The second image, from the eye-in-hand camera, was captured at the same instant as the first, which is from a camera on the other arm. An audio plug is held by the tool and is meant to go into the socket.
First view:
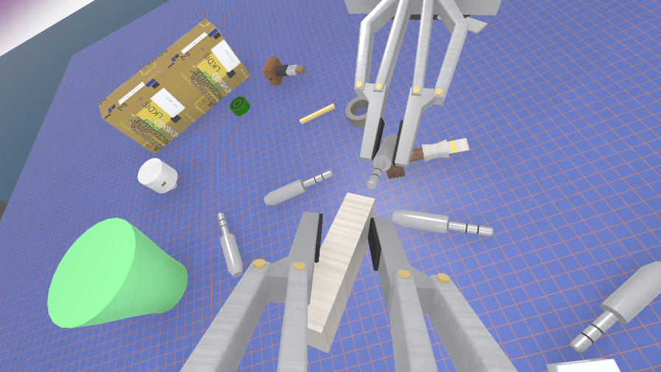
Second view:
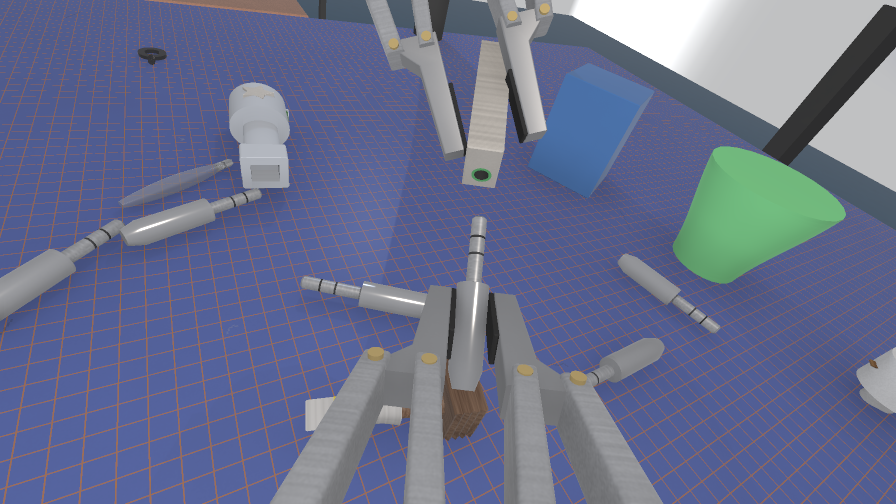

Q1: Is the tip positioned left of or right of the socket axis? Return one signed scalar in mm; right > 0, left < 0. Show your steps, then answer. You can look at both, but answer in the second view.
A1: Tip at (479, 217), socket at (481, 175)
Gap along the axis ≈ 23.6 mm
Pushed straight in, it lands at (484, 175)
Its miss has a component of 2.9 px right
Scale that way ≈ 2.19 px/mm
Offset = 2.9 / 2.19 = 1.3 mm
So: 1.3
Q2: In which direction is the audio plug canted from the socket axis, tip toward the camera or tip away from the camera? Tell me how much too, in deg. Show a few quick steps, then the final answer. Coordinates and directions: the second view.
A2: If it were straight, the audio plug would be seen about 55° from end-on
It's seen about 66° from end-on
Its rear end leans 66 - 55 = 11° away from the camera, so its tip points toward the camera
So: Toward, 11°
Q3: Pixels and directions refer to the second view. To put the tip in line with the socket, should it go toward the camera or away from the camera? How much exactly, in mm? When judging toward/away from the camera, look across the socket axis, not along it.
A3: Toward, 0.1 mm
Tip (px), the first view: (370, 185)
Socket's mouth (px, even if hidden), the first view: (361, 213)
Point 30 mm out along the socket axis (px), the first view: (375, 179)
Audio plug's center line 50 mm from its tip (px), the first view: (388, 150)
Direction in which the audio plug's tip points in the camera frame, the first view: [-0.37, 0.54, -0.76]
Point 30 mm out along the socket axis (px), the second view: (475, 229)
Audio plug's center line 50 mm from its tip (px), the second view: (468, 334)
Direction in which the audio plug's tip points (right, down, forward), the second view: [0.11, -0.94, 0.31]
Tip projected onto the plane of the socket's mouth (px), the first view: (359, 213)
